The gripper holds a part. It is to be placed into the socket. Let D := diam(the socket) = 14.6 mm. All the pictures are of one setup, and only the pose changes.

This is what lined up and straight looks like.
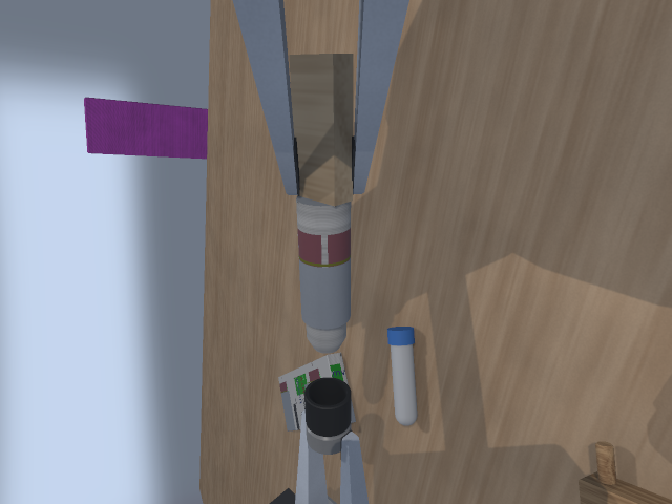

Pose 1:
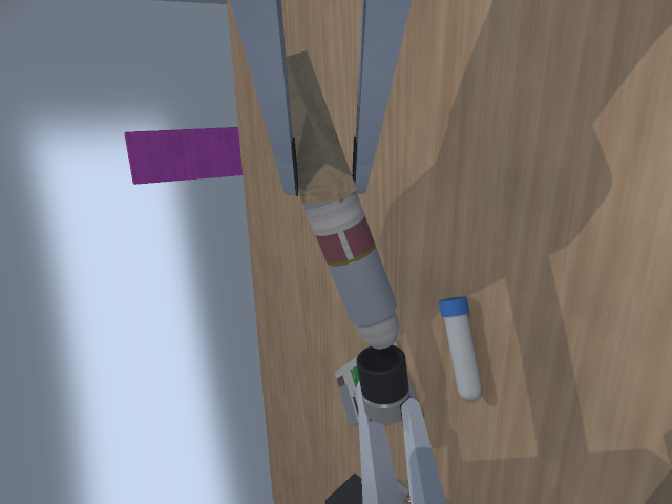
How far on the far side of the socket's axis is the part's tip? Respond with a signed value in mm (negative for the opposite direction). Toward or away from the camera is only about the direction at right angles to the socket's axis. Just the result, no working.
-0.5
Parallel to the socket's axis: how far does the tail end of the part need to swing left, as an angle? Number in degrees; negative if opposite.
-11

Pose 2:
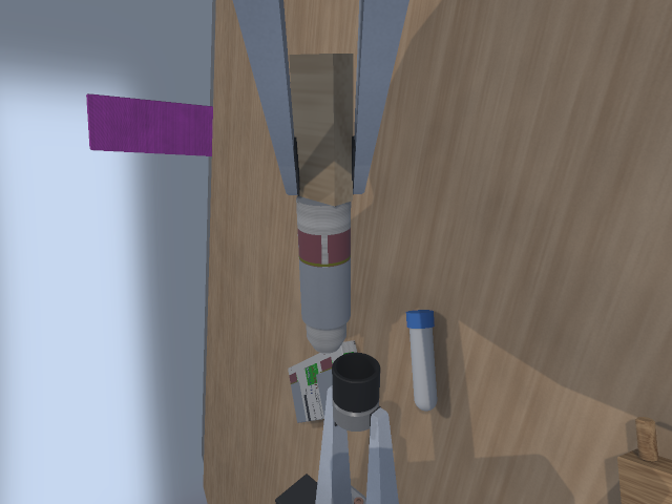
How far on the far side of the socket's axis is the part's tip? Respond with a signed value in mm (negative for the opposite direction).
1.0
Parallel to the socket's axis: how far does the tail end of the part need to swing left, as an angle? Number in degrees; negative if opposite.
0

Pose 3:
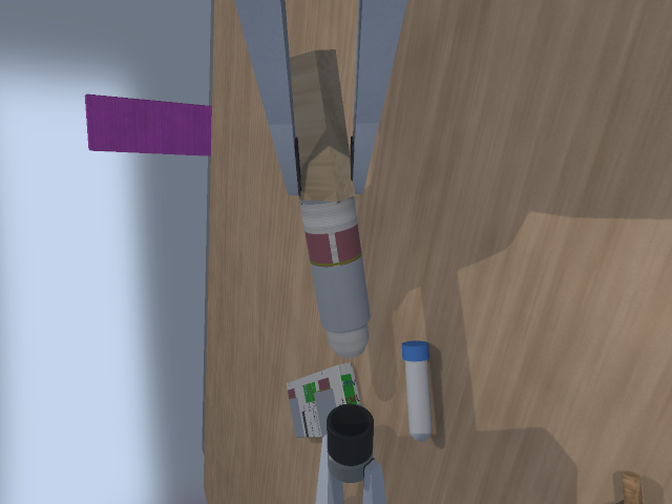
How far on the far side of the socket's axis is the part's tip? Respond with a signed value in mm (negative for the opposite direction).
1.7
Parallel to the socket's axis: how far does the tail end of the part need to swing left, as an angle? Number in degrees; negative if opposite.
-8

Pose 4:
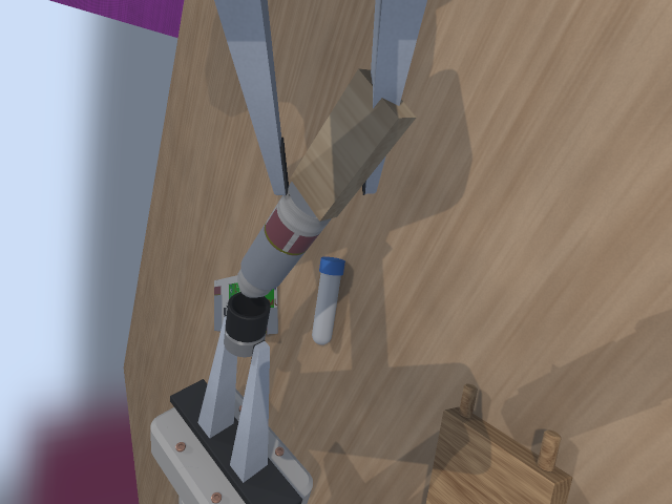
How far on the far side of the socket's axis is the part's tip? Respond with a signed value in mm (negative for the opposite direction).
-3.8
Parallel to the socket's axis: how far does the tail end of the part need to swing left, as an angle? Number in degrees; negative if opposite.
16

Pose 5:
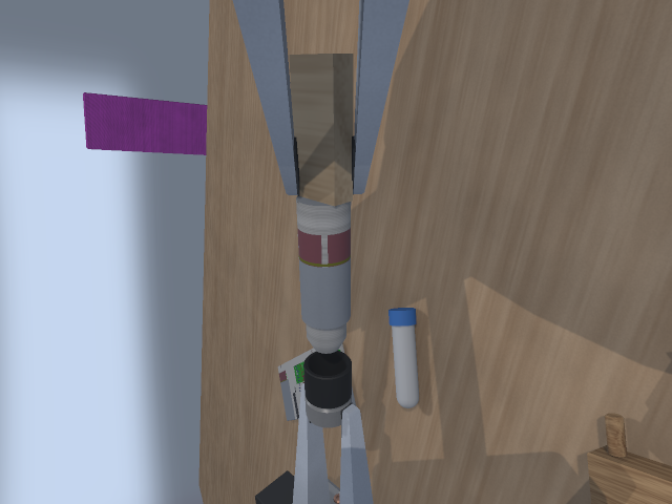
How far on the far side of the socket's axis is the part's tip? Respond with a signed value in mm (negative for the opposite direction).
0.0
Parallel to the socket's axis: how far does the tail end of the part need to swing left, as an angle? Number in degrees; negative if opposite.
0

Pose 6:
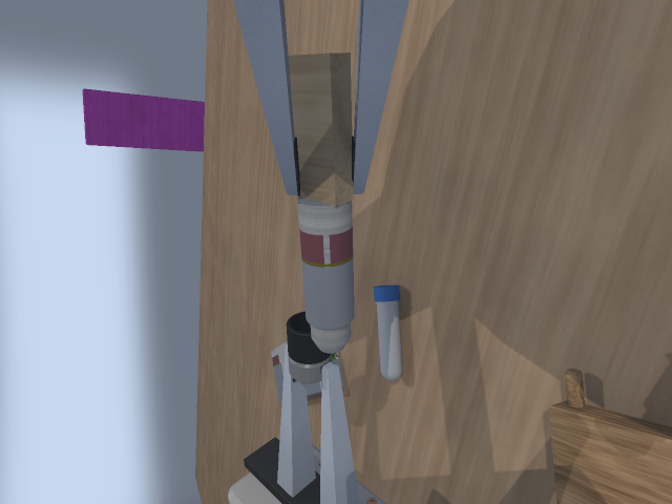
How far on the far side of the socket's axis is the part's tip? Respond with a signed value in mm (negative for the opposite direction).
-16.1
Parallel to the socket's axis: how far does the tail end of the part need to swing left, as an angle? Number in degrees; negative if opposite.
-2
